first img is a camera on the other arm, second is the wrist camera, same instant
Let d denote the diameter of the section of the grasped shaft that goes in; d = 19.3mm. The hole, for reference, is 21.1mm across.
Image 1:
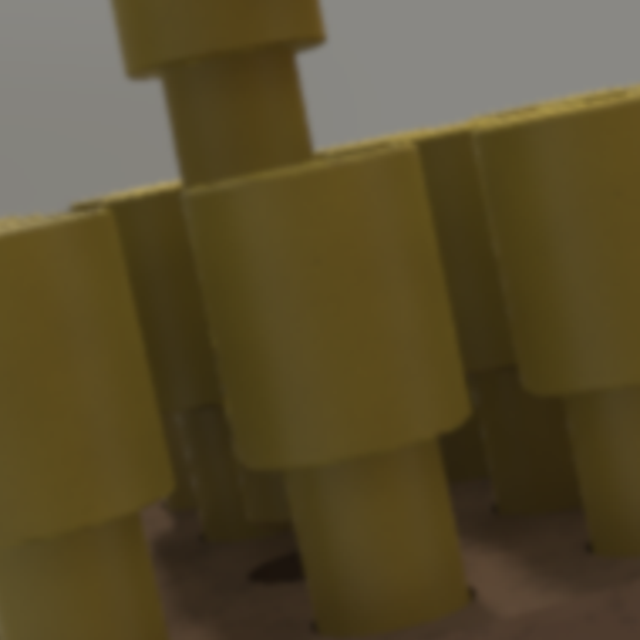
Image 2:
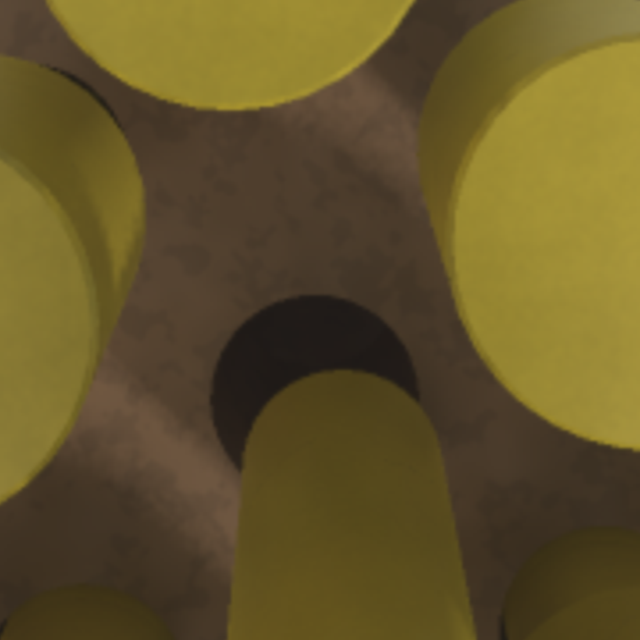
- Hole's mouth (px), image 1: [320, 560]
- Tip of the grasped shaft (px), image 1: [315, 516]
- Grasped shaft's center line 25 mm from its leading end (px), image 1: [282, 346]
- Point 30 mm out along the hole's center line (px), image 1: [274, 355]
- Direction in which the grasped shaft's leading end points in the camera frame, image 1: [0.18, 0.98, 0.11]
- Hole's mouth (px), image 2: [314, 399]
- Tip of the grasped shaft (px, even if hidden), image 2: [342, 461]
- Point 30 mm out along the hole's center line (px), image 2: [314, 518]
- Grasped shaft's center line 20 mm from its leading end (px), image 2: [346, 557]
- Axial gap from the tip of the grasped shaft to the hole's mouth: 5.4 mm
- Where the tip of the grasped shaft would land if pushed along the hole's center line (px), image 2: [341, 441]
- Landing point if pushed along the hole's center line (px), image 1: [322, 552]
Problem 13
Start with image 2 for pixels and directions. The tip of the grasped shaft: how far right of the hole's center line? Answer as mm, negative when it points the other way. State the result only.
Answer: 2.6
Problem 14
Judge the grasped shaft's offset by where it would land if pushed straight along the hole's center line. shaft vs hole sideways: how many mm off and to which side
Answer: 2.6 mm, right
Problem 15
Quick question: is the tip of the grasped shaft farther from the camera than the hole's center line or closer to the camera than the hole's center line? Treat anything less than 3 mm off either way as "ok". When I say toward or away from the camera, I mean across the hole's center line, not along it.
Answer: Farther
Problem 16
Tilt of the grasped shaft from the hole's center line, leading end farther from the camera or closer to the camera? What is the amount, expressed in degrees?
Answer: 2.5° closer
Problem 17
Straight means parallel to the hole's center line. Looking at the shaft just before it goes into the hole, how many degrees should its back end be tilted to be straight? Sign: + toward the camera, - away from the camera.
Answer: +2.5°
